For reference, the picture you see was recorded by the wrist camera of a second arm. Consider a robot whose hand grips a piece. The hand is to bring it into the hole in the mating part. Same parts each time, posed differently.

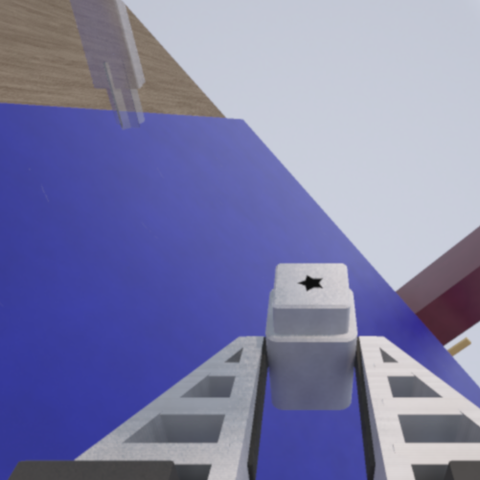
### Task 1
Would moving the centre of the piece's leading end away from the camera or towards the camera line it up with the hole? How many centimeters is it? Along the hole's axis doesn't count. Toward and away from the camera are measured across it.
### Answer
towards, 0.6 cm

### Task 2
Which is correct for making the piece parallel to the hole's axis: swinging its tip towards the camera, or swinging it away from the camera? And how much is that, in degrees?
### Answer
towards, 4 degrees

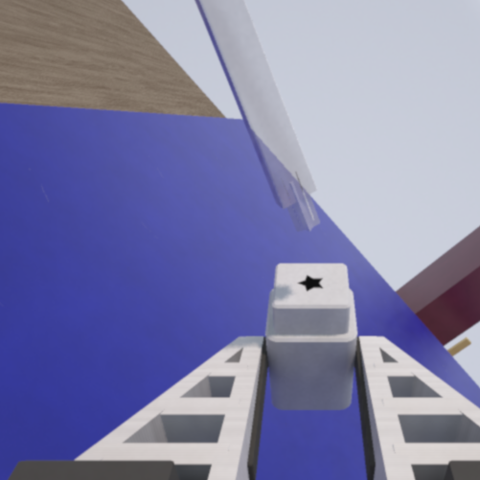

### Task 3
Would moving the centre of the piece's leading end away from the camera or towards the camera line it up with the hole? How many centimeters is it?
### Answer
away, 0.2 cm

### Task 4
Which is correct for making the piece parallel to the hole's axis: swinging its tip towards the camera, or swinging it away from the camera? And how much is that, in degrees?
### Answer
towards, 1 degree

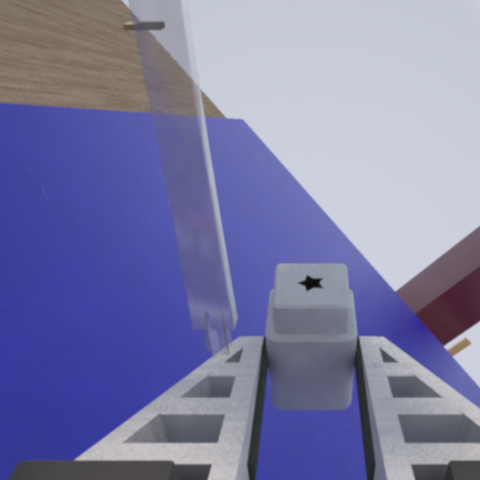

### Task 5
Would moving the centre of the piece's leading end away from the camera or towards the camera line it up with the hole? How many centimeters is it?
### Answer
away, 1.5 cm

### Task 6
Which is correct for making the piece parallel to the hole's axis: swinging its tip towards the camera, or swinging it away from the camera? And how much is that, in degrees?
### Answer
away, 2 degrees
